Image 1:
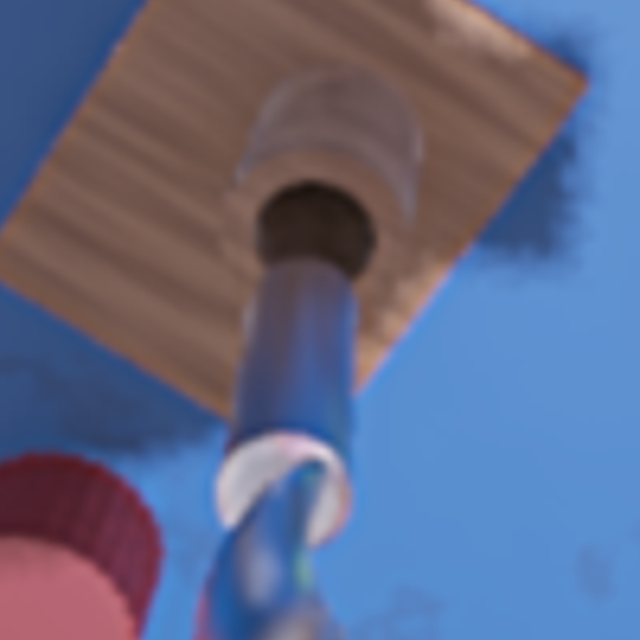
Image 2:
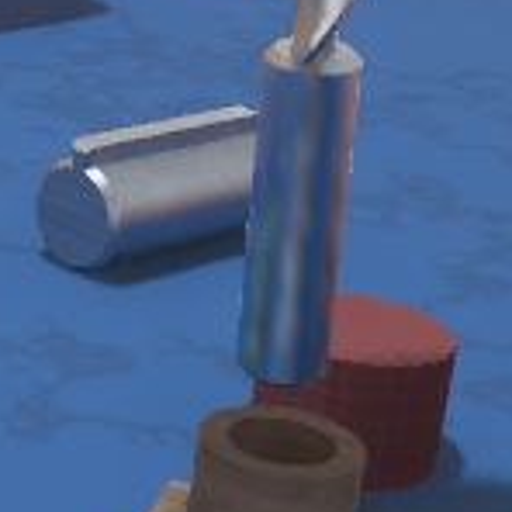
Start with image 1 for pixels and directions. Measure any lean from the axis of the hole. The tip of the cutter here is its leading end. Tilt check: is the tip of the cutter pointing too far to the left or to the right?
left
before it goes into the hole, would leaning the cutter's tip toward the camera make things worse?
no
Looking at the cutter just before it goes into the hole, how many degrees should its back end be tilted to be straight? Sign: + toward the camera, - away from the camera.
-4°
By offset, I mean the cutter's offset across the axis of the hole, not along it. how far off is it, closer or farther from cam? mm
farther, 3.6 mm
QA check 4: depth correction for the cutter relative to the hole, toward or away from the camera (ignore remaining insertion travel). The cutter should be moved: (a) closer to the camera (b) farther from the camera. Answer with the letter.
a
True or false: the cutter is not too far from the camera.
False
